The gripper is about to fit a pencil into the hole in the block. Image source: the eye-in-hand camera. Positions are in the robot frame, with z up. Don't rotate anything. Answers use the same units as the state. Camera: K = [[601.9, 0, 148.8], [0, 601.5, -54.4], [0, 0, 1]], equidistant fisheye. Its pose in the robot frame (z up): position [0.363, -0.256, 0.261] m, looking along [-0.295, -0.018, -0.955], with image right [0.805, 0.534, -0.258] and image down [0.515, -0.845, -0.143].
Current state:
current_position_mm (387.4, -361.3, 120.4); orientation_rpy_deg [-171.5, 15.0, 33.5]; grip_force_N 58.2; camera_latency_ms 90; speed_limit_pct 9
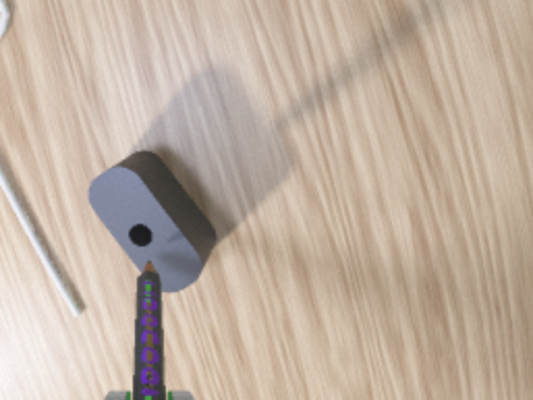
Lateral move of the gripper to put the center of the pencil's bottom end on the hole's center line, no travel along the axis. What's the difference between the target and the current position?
(-8.9, 4.1, 0.0)
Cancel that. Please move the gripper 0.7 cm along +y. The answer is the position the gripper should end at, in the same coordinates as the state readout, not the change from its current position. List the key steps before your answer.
Now at (387.4, -361.3, 120.4)
Move by (0.0, 7.0, 0.0)
x: 387.4 + 0.0 = 387.4
y: -361.3 + 7.0 = -354.3
z: 120.4 + 0.0 = 120.4
Answer: (387.4, -354.3, 120.4)
